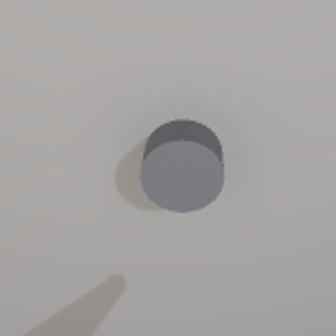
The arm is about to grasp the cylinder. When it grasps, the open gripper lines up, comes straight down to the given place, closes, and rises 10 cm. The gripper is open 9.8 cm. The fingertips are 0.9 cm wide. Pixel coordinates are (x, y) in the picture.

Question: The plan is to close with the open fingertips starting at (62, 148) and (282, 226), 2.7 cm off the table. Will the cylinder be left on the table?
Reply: Yes.
